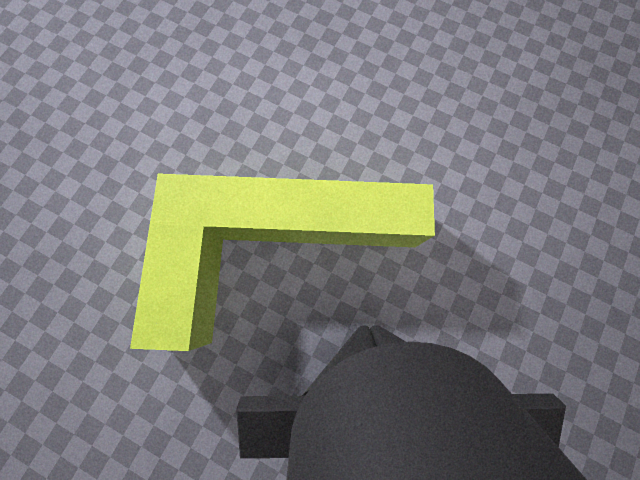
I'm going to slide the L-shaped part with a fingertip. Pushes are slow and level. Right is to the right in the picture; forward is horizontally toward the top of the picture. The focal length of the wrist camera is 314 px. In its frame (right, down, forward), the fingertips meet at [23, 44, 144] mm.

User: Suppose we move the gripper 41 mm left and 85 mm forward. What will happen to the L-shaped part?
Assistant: It slides, and turns counterclockwise by about 40° (seen from above).

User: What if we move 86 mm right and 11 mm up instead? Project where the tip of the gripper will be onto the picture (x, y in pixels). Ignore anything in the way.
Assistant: [576, 337]

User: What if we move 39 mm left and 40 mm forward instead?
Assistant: [285, 249]
